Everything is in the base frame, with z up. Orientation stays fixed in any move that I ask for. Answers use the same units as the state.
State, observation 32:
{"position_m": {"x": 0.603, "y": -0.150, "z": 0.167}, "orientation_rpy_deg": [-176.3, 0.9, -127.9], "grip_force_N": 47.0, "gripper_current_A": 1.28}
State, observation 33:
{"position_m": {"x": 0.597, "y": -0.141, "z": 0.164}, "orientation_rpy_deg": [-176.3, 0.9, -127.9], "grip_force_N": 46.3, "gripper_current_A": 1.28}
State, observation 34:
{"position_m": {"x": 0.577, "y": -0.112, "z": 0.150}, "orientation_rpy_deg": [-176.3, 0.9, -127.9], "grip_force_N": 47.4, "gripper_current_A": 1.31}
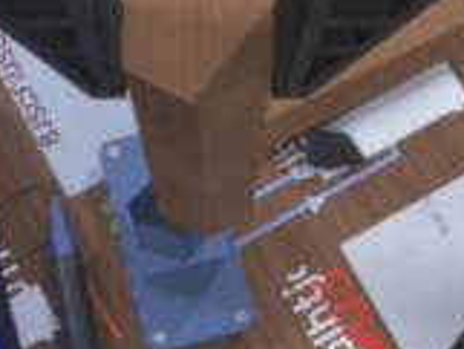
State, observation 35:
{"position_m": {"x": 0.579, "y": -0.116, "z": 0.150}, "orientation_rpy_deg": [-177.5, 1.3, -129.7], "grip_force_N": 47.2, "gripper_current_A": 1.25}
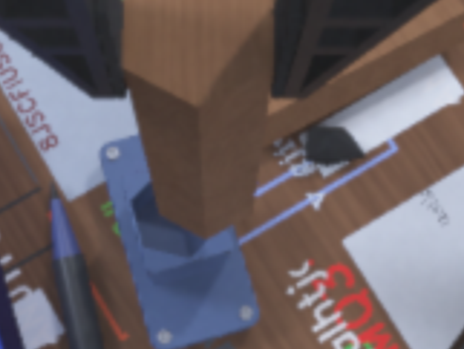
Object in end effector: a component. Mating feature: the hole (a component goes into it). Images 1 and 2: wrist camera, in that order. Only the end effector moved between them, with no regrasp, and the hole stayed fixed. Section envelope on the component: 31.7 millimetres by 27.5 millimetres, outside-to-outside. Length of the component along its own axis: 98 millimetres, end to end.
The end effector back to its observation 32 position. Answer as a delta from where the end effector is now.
{"x": 0.024, "y": -0.034, "z": 0.017}
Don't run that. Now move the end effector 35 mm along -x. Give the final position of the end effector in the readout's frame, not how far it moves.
{"x": 0.544, "y": -0.116, "z": 0.150}
